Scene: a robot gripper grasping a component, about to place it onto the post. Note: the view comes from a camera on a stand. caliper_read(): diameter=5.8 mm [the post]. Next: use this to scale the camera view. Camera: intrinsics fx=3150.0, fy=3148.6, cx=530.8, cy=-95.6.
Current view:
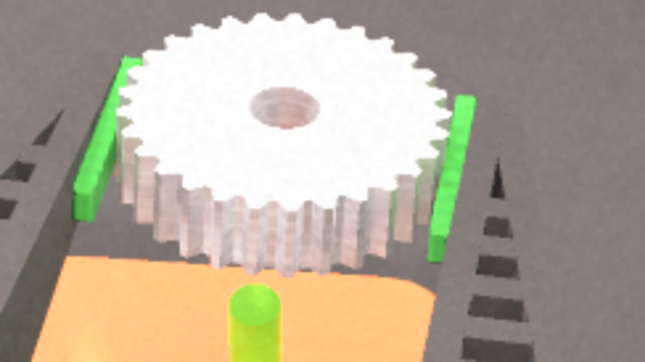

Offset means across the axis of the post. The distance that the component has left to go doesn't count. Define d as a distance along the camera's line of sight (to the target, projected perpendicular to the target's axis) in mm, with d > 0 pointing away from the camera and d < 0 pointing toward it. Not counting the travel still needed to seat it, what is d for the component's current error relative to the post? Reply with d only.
0.7
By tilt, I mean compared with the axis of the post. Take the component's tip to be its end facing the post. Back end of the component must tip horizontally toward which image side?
Left
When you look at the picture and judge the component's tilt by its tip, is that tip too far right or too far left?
The tip is too far left.
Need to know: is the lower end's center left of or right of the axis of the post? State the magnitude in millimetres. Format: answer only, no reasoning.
Right, 2.9 mm
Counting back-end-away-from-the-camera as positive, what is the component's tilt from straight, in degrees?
13 degrees
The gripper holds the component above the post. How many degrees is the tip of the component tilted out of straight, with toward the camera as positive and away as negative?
+13°
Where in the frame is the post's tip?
(254, 304)
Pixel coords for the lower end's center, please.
(280, 173)
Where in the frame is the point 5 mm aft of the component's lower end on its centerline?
(283, 135)
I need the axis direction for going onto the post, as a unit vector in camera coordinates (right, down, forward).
[-0.05, 0.70, 0.71]
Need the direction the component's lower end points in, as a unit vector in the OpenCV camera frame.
[-0.09, 0.84, 0.53]
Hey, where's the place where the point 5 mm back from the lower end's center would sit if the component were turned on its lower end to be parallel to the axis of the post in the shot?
(280, 143)
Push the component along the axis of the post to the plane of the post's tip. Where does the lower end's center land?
(281, 299)
